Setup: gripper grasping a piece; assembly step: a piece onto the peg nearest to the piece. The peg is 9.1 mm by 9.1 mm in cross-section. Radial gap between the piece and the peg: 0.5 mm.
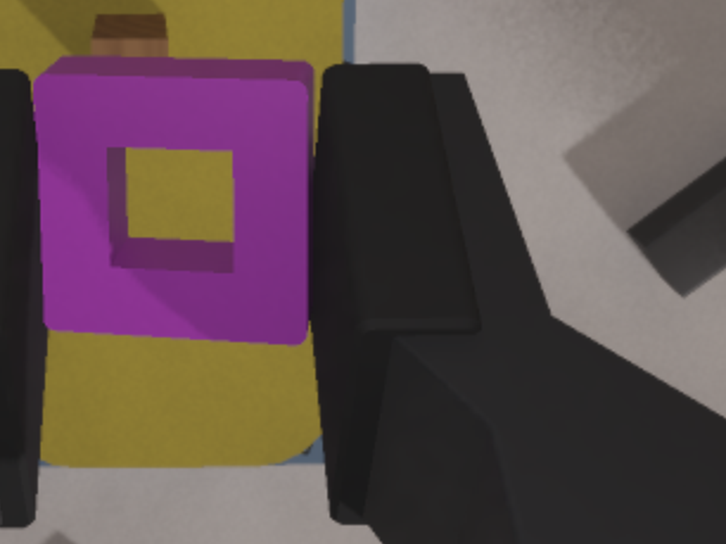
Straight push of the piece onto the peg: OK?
Not yet. Tilt the piece's back end 12 deg right and 3 deg up in the image, pivoting on its leading end. Move the piece 5.0 mm left. Then push it straight on.
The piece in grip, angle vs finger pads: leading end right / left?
right
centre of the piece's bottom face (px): (185, 182)
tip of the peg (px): (129, 76)
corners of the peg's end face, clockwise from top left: (91, 38), (168, 38), (168, 113), (92, 114)
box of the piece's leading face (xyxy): [55, 54, 315, 310]
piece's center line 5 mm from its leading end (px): (174, 201)
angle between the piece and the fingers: 32 deg
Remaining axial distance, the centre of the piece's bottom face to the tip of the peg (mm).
Can't tell exactly when looking along the axis: probably 41 to 58 mm. A look from the side would help.
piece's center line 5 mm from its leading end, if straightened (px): (187, 199)
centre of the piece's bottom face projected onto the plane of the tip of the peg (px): (172, 77)
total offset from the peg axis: 5.0 mm
